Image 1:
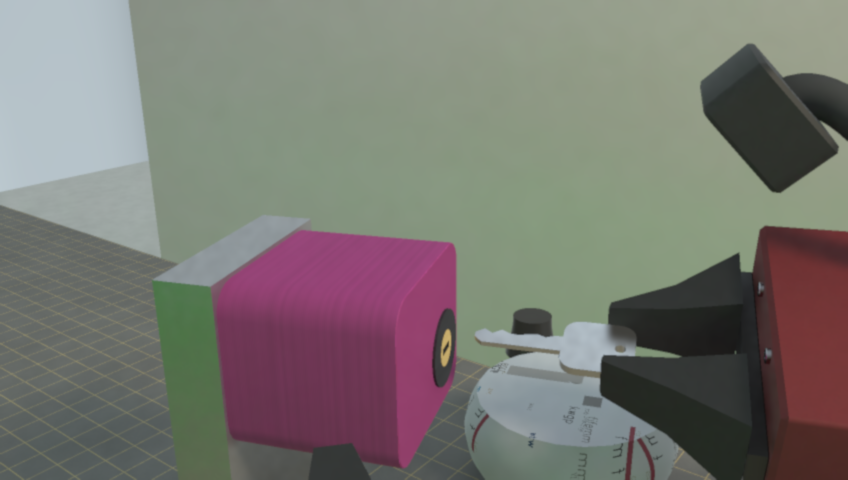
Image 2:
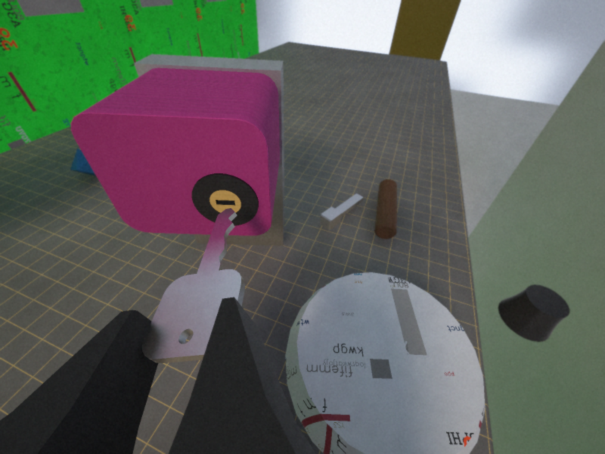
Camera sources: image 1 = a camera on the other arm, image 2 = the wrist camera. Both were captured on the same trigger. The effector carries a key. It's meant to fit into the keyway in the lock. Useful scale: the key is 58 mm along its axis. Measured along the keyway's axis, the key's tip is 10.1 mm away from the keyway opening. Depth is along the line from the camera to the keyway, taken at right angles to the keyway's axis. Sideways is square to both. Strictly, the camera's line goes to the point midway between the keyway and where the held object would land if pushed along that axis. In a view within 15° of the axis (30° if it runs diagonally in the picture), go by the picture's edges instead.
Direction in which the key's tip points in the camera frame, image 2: [0.00, -0.69, 0.73]
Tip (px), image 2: [229, 210]
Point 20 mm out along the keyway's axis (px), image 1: [498, 354]

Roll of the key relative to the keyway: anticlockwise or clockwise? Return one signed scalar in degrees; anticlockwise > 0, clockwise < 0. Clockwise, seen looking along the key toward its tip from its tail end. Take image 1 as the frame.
15

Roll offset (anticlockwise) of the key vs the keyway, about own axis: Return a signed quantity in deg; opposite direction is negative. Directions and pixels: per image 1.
15
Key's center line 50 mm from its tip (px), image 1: [612, 351]
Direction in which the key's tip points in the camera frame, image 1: [-0.96, -0.08, 0.28]
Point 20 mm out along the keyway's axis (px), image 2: [214, 234]
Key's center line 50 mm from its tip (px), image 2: [191, 329]

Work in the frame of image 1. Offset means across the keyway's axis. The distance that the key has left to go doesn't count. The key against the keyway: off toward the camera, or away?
away

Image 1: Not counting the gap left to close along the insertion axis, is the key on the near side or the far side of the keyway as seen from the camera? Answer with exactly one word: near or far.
far
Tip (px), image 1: [475, 335]
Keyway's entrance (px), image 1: [446, 347]
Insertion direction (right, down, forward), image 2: [0.00, -0.69, 0.73]
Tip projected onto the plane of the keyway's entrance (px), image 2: [234, 195]
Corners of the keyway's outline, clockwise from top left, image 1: [449, 339], [449, 346], [443, 356], [442, 349]
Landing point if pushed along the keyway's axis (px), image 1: [449, 332]
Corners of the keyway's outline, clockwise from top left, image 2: [215, 199], [234, 200], [235, 205], [216, 204]
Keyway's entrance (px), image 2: [225, 202]

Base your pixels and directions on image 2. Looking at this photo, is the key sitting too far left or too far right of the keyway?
It's sitting too far right.

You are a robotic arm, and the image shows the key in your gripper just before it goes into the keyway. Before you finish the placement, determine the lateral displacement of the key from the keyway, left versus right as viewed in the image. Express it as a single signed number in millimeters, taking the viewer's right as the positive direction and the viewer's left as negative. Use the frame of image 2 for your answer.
+2.6 mm
